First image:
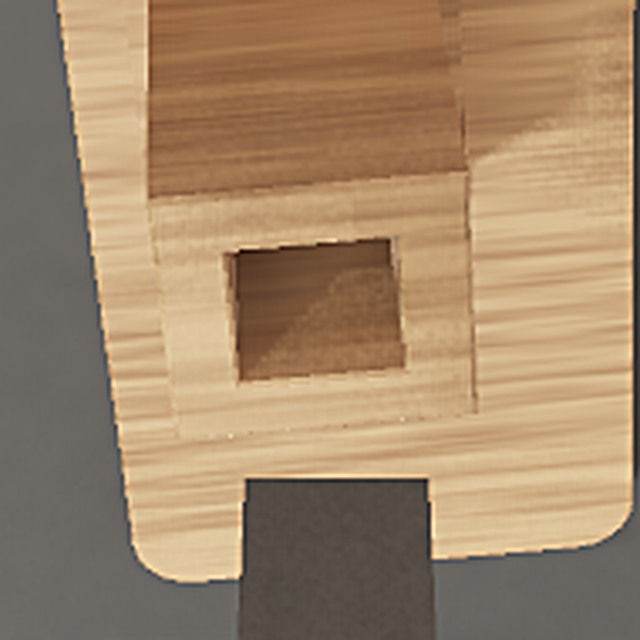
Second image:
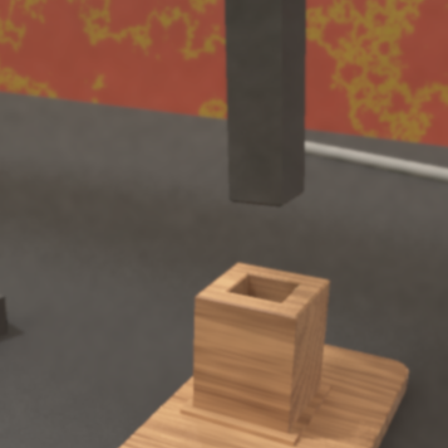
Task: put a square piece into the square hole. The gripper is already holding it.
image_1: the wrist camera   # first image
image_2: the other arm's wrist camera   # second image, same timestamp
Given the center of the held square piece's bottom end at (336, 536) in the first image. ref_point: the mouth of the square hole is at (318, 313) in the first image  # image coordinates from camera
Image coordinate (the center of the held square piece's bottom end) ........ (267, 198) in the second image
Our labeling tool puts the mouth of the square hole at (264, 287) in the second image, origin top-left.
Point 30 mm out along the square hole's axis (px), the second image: (272, 140)
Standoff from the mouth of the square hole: 19.0 mm
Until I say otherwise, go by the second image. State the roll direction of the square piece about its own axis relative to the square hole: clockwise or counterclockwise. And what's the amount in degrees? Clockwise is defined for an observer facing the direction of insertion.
3 deg clockwise
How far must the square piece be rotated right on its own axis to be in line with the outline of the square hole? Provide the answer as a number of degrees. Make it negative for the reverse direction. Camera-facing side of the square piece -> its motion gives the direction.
3
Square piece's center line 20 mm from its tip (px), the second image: (266, 92)
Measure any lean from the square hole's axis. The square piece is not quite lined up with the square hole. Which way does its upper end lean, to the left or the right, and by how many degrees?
To the left, 3°
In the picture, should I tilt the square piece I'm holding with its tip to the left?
Yes
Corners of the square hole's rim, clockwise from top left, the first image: (226, 254), (399, 239), (406, 371), (239, 385)
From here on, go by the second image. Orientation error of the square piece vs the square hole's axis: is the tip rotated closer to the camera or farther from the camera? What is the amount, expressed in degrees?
1 deg closer
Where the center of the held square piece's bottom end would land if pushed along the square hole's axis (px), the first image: (319, 327)
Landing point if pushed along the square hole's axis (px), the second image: (262, 289)
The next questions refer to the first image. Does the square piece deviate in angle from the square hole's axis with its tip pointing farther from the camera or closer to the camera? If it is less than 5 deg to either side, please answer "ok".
ok
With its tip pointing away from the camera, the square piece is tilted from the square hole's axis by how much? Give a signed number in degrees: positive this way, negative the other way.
0
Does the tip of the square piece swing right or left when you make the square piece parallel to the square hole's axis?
Left
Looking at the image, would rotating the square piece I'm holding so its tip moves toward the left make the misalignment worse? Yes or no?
No
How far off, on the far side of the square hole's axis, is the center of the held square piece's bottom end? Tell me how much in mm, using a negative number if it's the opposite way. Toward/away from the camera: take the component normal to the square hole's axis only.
1.2
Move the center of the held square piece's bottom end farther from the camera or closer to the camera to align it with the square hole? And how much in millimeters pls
1.2 mm closer
